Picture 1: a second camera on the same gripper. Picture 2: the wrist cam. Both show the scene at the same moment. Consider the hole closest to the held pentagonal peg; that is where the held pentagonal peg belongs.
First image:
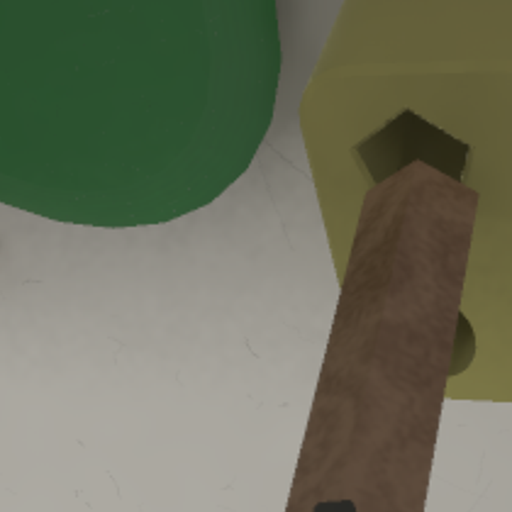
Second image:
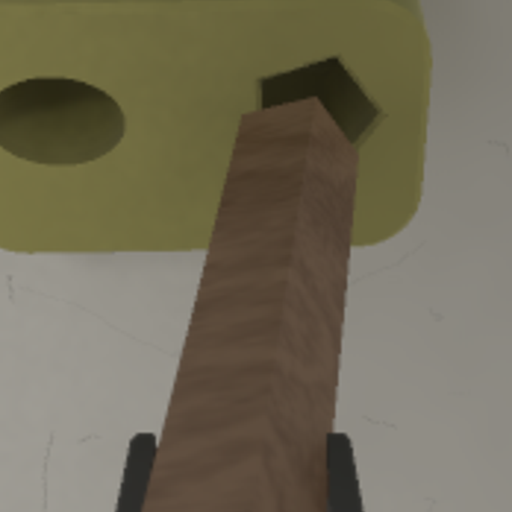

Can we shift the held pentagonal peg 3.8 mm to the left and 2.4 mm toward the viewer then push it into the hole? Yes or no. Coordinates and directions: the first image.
No. Tilt the held pentagonal peg's tail end 3° to the left and 5° toward the viewer, pivoting on its tip. Then make that move, and guide it straight in.
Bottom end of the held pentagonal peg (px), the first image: (423, 206)
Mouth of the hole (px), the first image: (413, 167)
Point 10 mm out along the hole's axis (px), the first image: (403, 202)
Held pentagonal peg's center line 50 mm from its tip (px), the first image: (375, 436)
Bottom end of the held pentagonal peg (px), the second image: (294, 150)
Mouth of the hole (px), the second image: (314, 117)
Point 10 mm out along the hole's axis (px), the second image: (316, 146)
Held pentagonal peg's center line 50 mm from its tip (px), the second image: (260, 342)
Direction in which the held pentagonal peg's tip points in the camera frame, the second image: [0.11, -0.67, 0.74]
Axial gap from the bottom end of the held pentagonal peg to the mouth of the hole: 6.6 mm
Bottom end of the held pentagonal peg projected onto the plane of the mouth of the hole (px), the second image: (293, 131)
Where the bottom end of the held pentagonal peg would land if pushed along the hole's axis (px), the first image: (430, 184)
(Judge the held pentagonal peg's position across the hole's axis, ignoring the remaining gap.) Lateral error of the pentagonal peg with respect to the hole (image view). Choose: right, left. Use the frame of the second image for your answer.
Left
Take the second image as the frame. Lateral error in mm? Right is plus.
-3.7 mm
